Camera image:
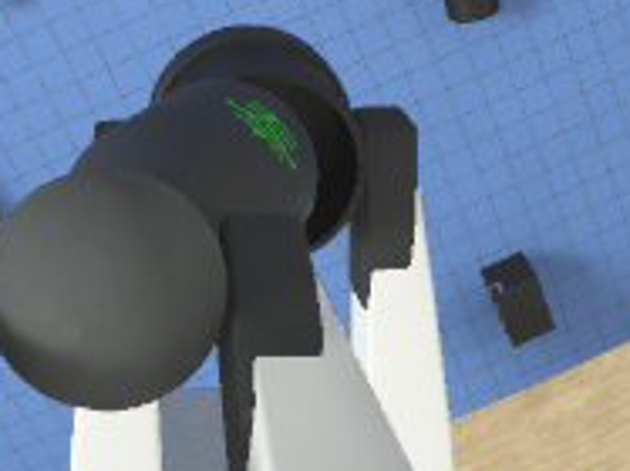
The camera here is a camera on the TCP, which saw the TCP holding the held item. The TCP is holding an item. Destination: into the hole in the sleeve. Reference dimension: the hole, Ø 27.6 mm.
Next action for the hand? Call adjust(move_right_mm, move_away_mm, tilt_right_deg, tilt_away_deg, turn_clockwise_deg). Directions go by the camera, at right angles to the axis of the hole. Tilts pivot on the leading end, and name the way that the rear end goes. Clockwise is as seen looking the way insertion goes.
adjust(5.7, 3.4, 15, 11, 0)
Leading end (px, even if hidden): [224, 172]
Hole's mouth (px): [265, 172]
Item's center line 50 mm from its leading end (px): [118, 276]
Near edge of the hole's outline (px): [238, 85]
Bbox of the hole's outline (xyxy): [171, 80, 357, 259]
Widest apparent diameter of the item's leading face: 182 px
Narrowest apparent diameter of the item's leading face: 173 px
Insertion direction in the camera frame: [-0.04, -0.24, 0.97]
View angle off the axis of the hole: 19 degrees
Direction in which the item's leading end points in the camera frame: [0.25, -0.15, 0.96]
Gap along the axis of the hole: 4.5 mm
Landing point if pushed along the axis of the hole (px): [221, 163]
